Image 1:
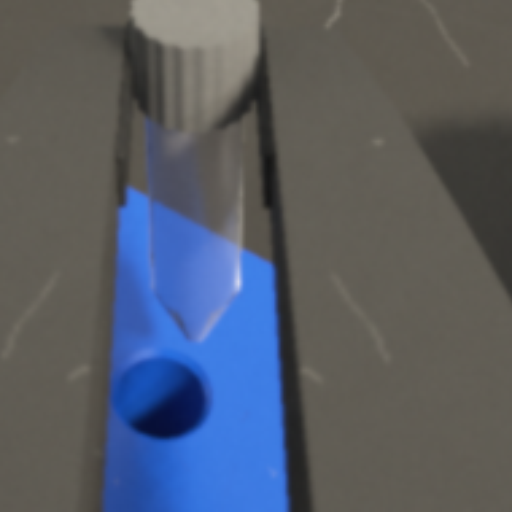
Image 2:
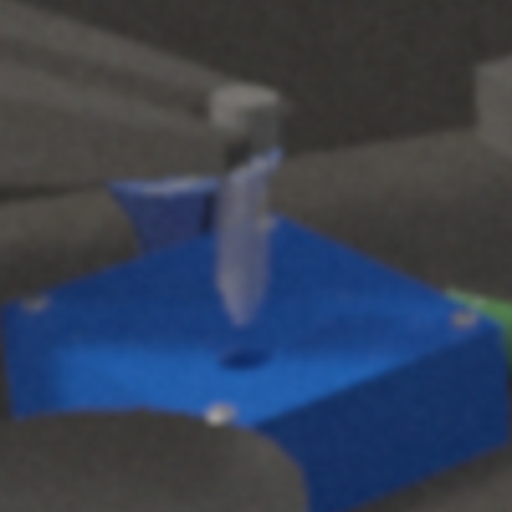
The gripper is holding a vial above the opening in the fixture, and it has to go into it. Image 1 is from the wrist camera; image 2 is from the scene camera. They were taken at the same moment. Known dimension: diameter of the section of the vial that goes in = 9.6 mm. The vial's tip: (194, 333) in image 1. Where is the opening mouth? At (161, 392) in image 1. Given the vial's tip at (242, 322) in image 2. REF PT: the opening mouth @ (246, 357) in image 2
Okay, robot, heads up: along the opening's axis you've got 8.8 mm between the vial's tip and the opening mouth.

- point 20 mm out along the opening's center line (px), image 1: (179, 278)
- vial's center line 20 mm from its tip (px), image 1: (194, 200)
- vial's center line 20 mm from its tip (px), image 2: (244, 222)
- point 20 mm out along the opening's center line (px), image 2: (236, 261)
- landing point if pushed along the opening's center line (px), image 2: (247, 364)
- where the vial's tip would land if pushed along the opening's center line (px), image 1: (186, 381)
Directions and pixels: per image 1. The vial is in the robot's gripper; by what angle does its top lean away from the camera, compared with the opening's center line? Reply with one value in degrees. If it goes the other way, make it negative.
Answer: +2.8
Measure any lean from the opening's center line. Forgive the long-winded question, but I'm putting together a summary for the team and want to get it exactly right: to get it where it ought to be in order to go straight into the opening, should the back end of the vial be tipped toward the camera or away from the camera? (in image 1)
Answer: Toward
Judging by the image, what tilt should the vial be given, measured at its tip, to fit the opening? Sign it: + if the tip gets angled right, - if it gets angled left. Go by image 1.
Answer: -6.5°
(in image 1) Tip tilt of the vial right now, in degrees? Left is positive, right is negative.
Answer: -6.5°
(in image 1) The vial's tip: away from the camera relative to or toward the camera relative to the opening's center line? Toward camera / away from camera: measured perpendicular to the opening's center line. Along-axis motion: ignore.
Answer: away
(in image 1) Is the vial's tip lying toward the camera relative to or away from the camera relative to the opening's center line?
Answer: away
